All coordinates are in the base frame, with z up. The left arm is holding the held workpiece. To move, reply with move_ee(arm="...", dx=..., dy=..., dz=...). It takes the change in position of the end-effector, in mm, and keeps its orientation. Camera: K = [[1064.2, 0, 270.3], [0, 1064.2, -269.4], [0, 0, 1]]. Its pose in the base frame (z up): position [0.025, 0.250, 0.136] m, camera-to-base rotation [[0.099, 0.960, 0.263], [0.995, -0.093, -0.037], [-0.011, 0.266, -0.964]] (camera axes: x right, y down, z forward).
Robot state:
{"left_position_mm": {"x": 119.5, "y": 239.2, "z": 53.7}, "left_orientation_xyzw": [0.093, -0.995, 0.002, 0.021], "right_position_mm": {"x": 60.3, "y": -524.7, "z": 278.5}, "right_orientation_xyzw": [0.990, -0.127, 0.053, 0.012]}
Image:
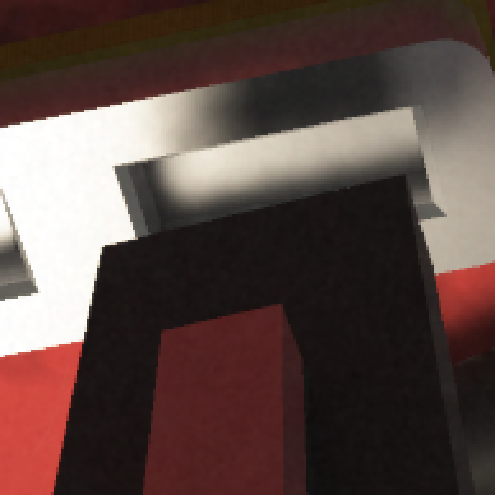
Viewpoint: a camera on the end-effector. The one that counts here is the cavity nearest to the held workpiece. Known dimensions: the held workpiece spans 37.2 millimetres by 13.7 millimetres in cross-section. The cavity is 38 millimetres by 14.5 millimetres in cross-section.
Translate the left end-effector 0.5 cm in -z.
move_ee(arm="left", dx=0.0, dy=0.0, dz=-5.0)
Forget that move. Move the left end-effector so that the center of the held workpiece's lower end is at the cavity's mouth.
move_ee(arm="left", dx=0.6, dy=1.5, dz=-11.7)
